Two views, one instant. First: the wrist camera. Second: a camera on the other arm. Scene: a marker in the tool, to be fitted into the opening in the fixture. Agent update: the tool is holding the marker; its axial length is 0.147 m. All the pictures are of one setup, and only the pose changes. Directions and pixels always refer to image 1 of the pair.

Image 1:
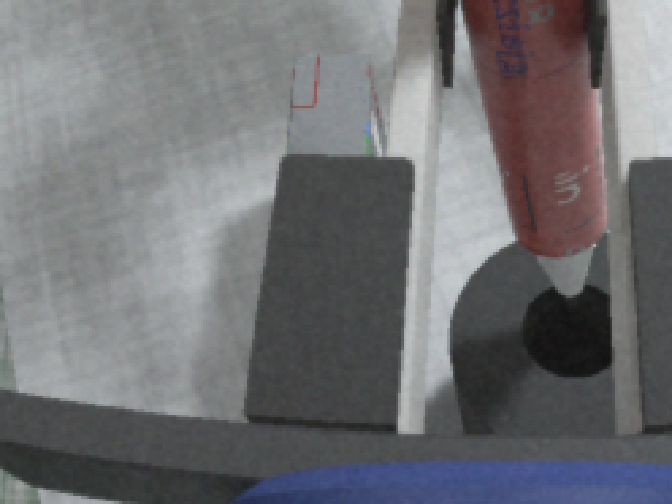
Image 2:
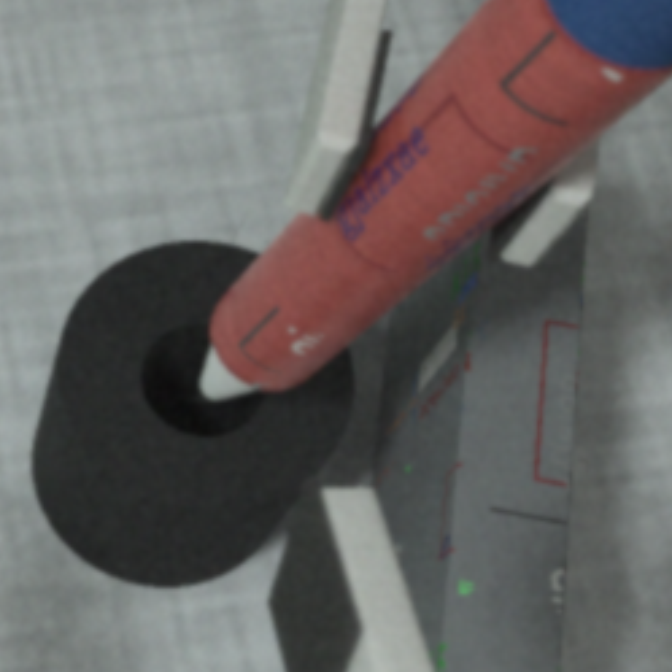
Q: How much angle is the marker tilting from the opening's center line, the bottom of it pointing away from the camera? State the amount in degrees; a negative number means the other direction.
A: -5
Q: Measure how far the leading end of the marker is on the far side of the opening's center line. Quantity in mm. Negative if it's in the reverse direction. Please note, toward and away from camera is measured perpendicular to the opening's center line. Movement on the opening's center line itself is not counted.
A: +4.8
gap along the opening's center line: 2.3 mm

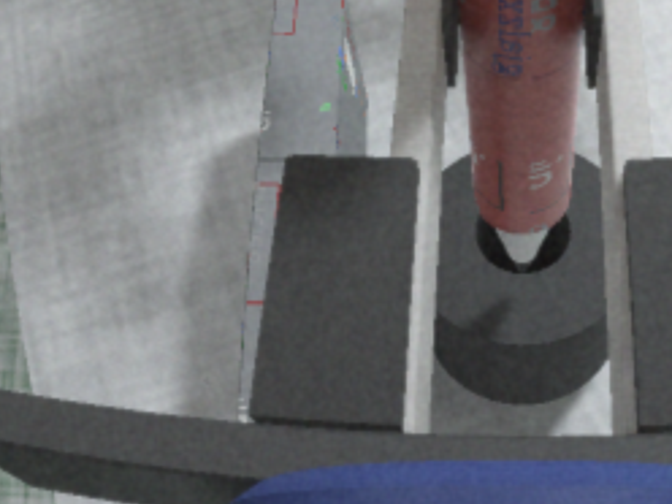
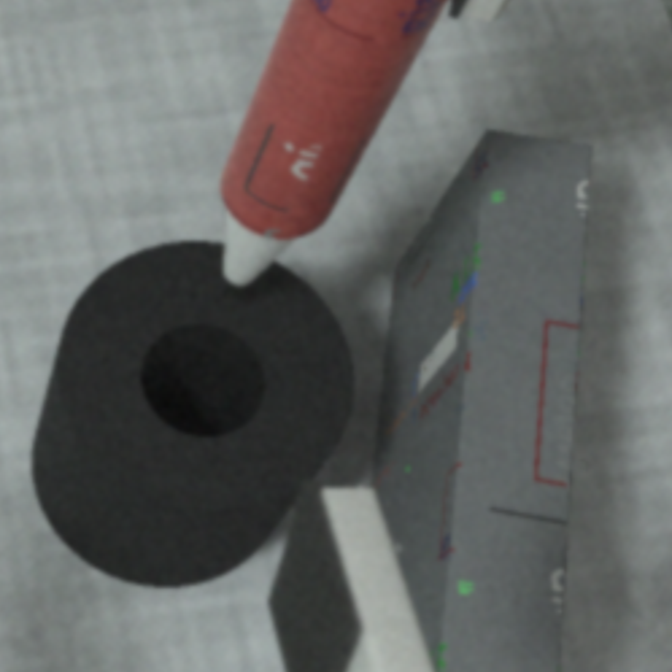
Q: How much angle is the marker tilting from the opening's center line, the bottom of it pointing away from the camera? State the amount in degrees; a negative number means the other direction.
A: 0
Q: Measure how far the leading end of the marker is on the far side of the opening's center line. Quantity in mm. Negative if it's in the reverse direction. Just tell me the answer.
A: -13.4
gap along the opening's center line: 7.9 mm

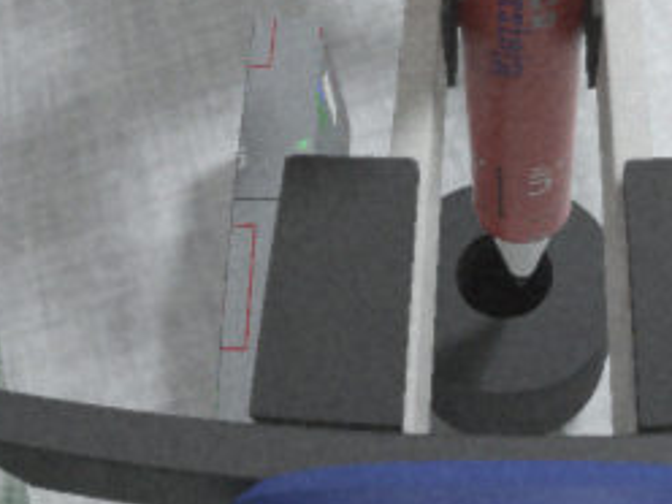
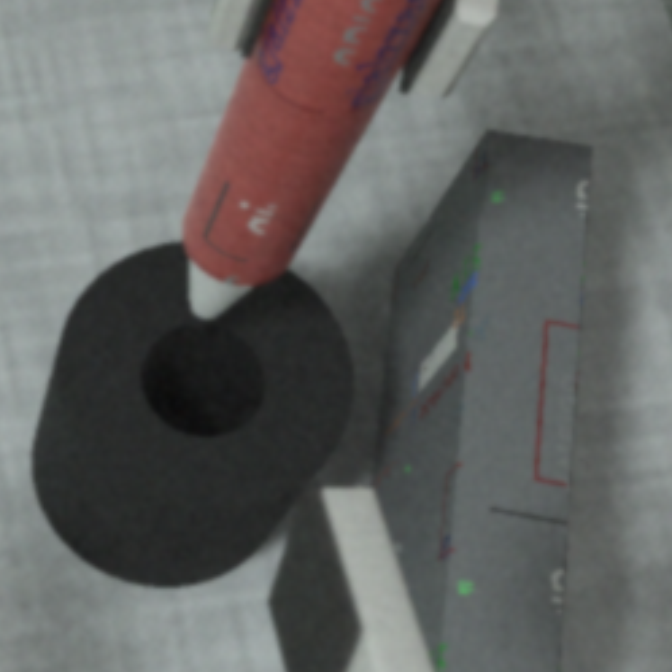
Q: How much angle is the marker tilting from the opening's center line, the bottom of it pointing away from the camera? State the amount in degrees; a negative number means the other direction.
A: -3
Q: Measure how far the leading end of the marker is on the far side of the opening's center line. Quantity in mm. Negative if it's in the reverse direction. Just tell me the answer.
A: -5.9
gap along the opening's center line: 8.6 mm

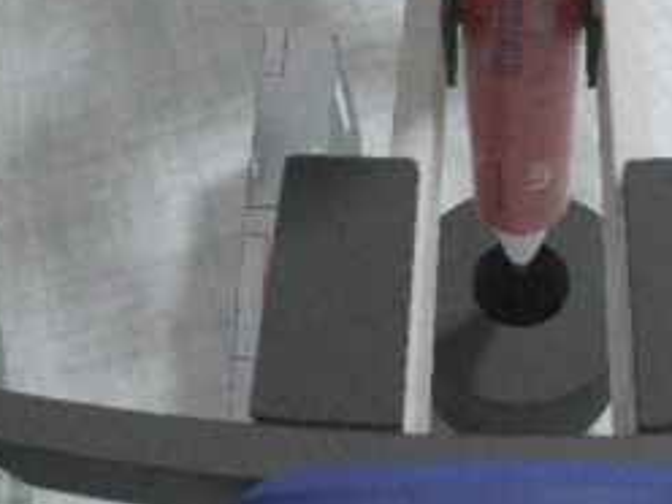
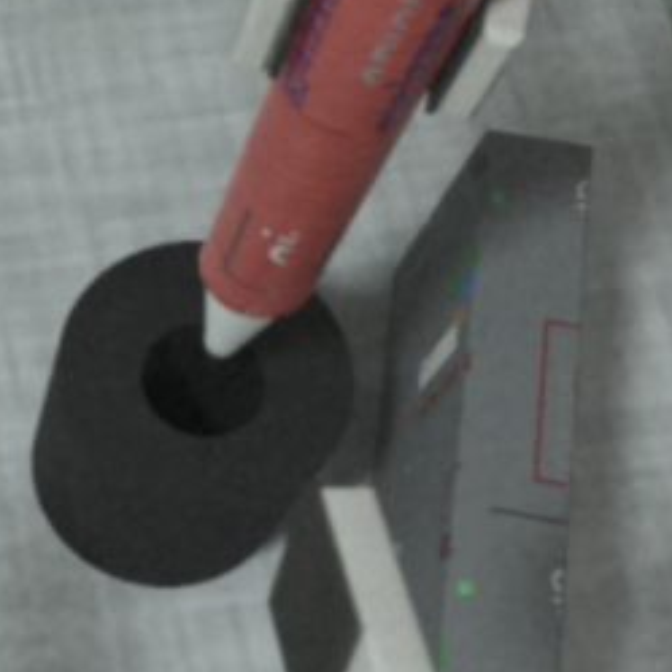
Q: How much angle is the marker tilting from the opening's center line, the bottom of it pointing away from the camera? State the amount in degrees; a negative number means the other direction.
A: 0
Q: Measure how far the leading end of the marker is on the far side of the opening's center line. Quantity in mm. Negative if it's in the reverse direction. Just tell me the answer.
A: 0.0
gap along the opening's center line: 6.9 mm

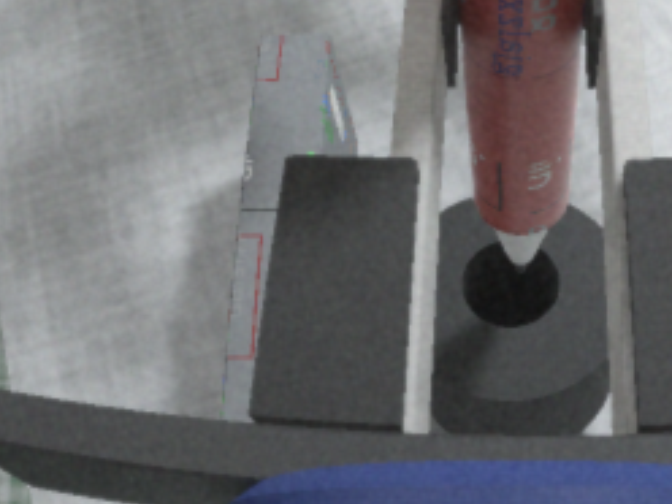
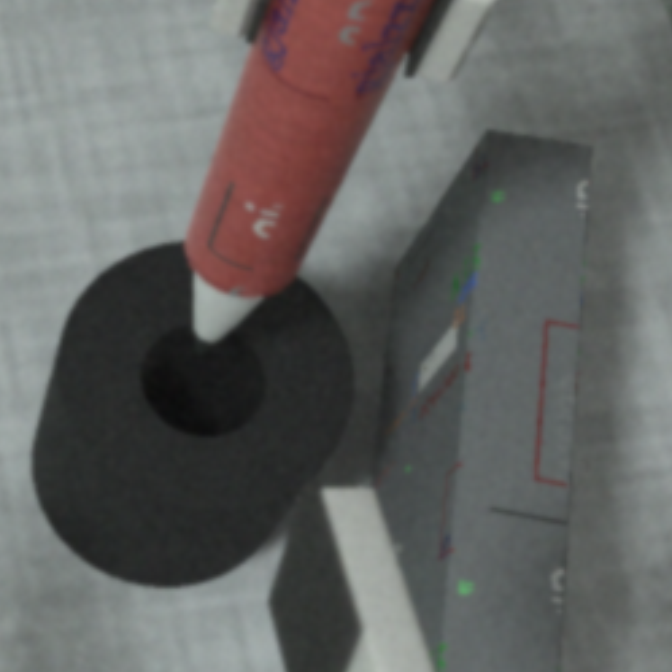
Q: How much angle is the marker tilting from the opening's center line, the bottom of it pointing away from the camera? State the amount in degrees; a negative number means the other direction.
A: +1
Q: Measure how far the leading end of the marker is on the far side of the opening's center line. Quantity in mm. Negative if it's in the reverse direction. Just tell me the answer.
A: -1.0
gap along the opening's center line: 8.8 mm
